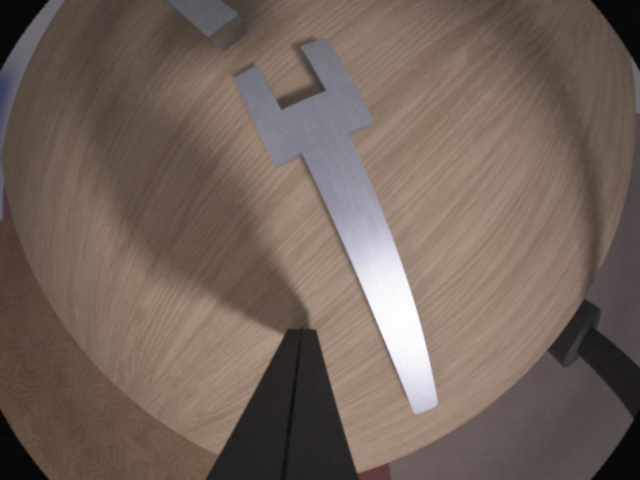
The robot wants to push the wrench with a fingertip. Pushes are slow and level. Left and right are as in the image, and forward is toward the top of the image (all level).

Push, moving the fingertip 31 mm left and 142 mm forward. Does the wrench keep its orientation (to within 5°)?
Yes

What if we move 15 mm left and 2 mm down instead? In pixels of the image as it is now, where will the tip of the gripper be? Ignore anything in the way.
(276, 333)
